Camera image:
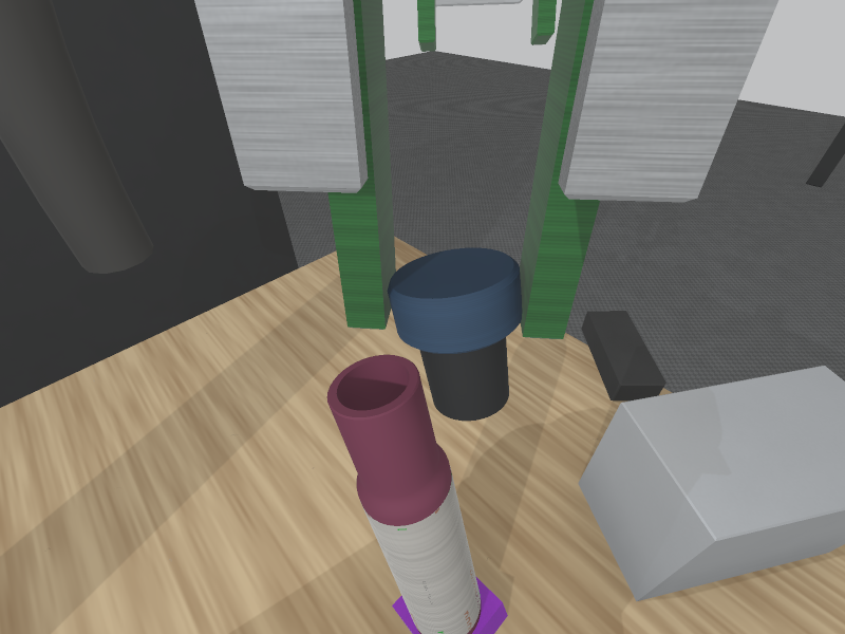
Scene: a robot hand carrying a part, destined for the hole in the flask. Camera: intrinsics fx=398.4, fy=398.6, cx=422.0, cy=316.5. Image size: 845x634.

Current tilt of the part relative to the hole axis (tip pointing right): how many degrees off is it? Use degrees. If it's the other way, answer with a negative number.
-1
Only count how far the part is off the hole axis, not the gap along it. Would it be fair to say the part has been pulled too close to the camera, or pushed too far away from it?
pulled
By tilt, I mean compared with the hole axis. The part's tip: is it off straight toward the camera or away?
Toward, by 3°.
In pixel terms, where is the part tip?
(470, 393)
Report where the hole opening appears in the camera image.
(373, 383)
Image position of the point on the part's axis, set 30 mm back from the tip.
(452, 278)
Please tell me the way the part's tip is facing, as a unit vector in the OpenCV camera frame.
[0.18, 0.87, 0.47]
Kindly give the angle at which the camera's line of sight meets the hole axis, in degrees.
52°
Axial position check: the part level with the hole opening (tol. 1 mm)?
yes
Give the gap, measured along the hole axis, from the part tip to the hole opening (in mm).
1 mm
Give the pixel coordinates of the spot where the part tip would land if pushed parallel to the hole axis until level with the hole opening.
(470, 395)
